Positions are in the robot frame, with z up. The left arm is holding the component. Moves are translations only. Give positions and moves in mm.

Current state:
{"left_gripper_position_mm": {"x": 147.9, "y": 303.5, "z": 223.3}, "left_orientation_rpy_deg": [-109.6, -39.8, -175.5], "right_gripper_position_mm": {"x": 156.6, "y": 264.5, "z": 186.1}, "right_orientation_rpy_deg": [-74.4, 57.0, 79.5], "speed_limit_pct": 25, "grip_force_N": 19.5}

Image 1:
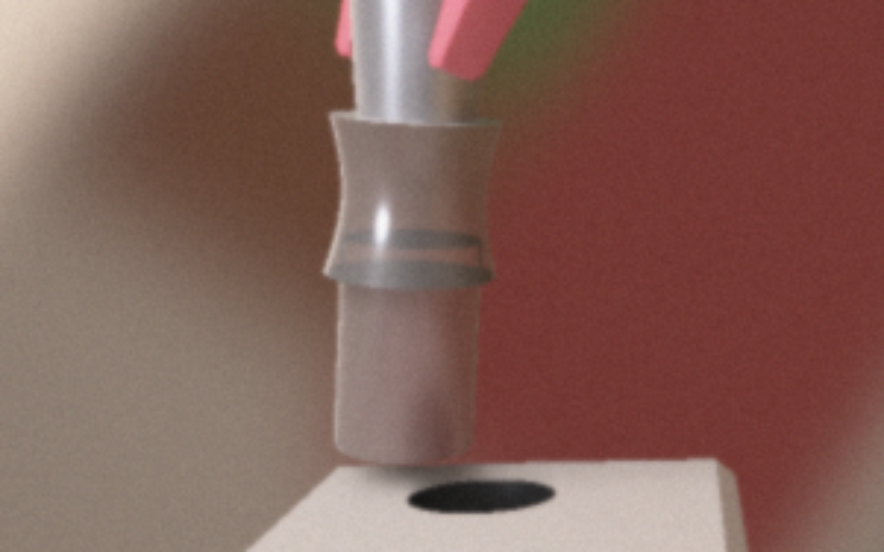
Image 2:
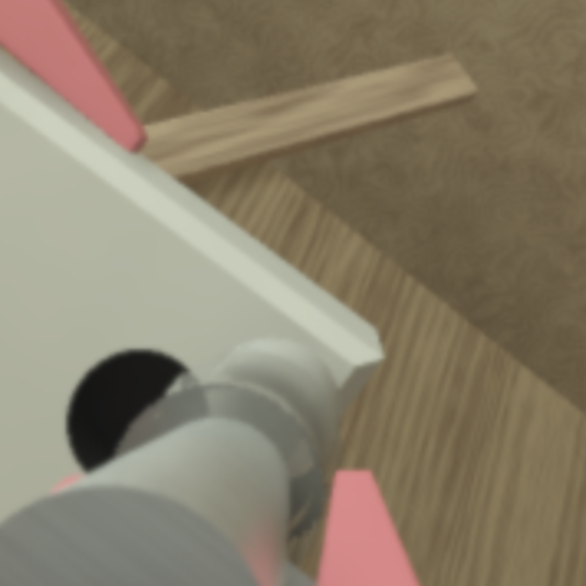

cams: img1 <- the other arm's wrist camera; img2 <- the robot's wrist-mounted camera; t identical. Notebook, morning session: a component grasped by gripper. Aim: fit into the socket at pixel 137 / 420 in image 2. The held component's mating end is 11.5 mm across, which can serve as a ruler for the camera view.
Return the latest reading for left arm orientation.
[-109.6, -39.8, -175.5]
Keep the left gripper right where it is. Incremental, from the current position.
{"x": 0.0, "y": 0.0, "z": 0.0}
